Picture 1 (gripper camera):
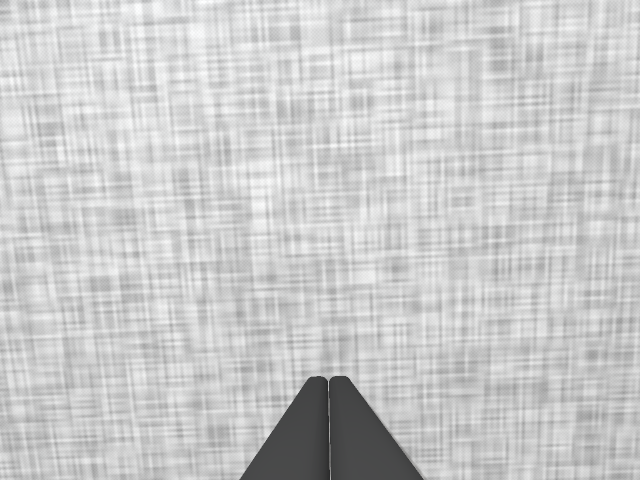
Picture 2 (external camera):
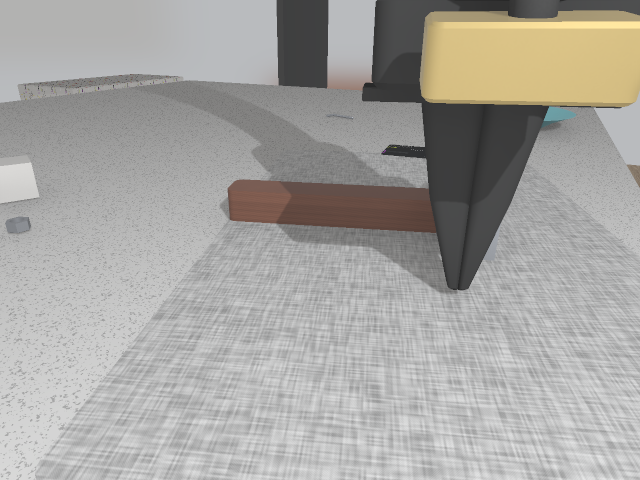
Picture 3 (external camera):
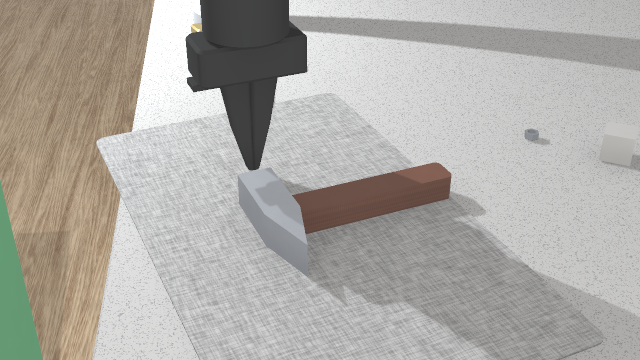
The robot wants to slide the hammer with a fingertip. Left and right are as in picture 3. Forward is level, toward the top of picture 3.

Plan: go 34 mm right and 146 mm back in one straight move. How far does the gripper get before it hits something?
About 40 mm
